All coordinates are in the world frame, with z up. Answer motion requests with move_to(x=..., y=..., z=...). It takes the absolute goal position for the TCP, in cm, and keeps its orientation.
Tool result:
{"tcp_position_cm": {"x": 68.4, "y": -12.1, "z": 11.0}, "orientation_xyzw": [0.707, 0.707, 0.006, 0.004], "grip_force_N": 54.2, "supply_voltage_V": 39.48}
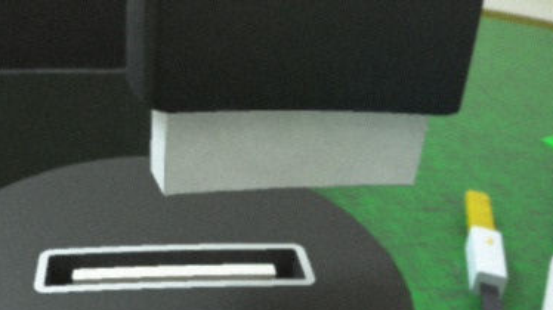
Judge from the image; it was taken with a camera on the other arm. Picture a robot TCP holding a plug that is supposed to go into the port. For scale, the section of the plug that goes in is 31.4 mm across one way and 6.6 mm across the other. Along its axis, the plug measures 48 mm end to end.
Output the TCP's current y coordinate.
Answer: -12.1 cm

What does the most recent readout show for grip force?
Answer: 54.2 N

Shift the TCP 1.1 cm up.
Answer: move_to(x=68.4, y=-12.1, z=12.1)
